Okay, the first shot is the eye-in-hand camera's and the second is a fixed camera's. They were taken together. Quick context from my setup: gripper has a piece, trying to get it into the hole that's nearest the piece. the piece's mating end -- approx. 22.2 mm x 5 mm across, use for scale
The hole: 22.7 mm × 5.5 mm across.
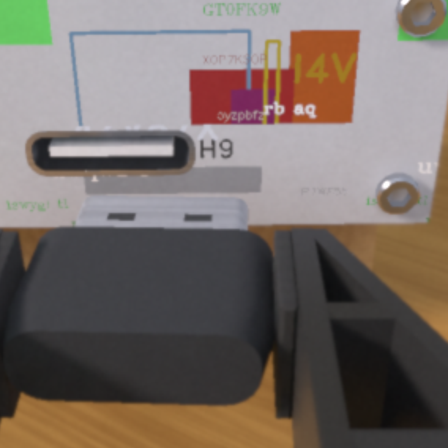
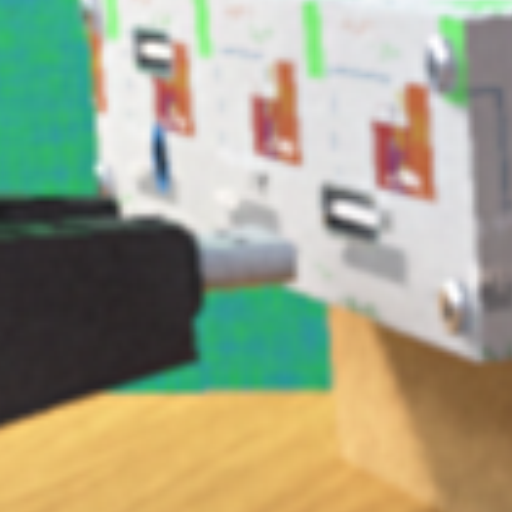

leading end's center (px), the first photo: (165, 211)
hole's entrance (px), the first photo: (110, 153)
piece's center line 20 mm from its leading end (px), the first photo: (146, 300)
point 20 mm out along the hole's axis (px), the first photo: (94, 226)
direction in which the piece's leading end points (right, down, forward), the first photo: [0.05, -0.54, 0.84]
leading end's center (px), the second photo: (277, 254)
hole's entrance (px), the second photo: (349, 214)
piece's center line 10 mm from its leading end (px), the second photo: (197, 261)
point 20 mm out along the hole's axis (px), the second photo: (193, 230)
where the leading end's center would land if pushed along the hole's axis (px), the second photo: (371, 244)
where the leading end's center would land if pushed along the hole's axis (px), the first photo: (169, 170)
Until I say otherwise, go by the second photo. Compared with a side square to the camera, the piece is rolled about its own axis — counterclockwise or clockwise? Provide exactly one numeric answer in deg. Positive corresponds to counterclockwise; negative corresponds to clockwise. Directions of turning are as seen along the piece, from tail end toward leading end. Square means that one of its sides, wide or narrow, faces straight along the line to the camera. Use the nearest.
-7
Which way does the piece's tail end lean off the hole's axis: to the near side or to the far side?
far side
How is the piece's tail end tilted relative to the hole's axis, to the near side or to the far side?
far side
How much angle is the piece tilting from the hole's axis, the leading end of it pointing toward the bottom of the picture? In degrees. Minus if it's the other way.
1
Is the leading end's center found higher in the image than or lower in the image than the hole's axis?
lower
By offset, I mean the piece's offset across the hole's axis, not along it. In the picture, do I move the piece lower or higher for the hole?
Move it higher in the picture.
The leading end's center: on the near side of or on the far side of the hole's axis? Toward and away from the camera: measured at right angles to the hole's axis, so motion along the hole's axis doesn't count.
near side
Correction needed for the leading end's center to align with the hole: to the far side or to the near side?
far side
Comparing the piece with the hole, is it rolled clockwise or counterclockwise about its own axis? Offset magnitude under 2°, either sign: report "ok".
ok
